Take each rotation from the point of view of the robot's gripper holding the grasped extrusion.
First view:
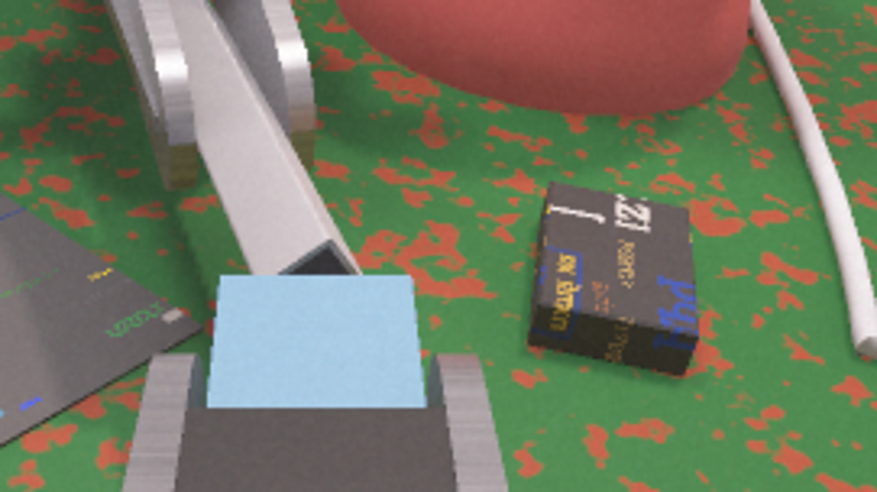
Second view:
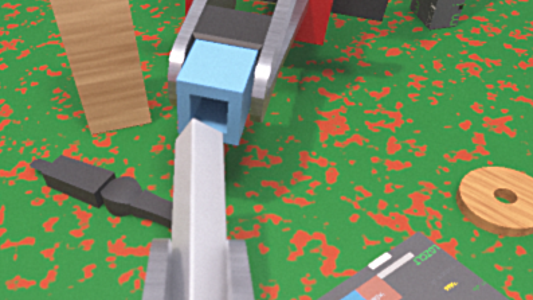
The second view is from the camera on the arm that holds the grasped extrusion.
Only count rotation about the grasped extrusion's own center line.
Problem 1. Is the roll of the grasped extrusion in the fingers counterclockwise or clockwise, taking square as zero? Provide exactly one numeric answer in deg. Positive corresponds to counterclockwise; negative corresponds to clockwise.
-32

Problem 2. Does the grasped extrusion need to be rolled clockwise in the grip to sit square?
No
